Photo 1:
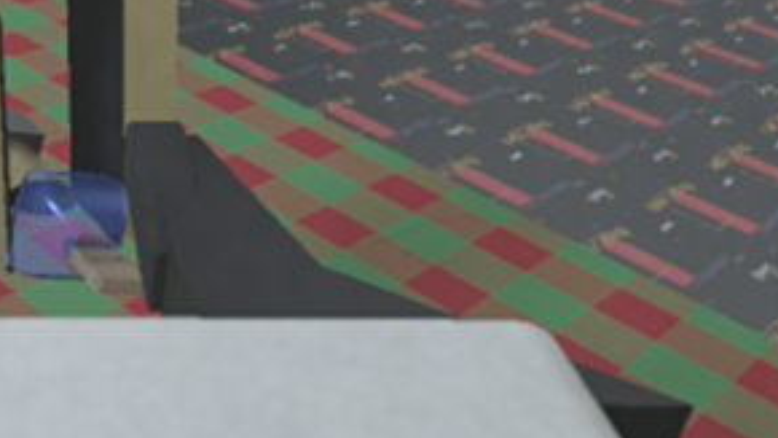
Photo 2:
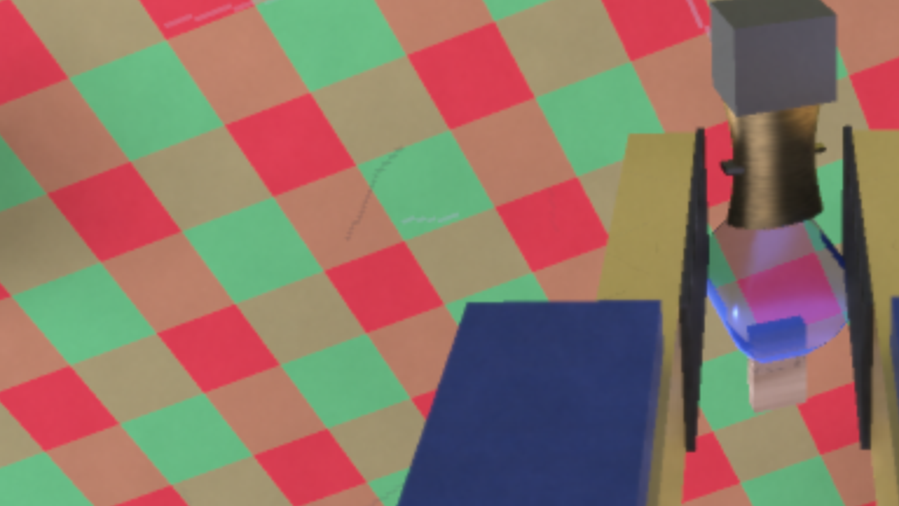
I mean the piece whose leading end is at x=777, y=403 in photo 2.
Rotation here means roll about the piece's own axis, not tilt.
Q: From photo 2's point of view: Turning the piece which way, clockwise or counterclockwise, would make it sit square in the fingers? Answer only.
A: clockwise
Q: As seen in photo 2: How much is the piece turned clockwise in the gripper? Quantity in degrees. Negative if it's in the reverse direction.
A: -18
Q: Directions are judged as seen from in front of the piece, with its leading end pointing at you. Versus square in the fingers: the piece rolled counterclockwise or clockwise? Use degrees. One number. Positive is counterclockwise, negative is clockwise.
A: -18
